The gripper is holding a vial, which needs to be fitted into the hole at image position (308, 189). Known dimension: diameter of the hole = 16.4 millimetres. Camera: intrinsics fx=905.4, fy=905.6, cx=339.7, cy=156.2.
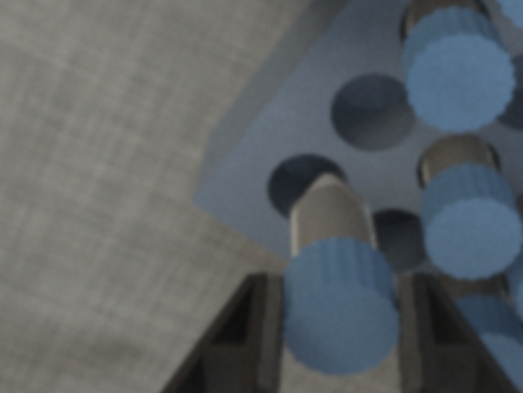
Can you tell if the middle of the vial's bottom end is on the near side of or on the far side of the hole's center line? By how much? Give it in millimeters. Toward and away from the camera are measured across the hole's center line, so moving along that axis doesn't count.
8 mm to the near side

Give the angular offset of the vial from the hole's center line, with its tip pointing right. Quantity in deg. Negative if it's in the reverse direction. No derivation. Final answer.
-3

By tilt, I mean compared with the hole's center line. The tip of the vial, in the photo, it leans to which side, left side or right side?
left

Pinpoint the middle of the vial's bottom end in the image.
(327, 182)

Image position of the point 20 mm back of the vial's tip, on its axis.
(333, 245)

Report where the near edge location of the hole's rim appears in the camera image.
(309, 153)

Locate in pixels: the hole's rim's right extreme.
(350, 191)

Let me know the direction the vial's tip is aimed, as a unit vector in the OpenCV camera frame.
[-0.06, -0.49, 0.87]

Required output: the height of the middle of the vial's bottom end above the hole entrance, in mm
10

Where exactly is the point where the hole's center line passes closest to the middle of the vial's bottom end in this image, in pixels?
(307, 217)
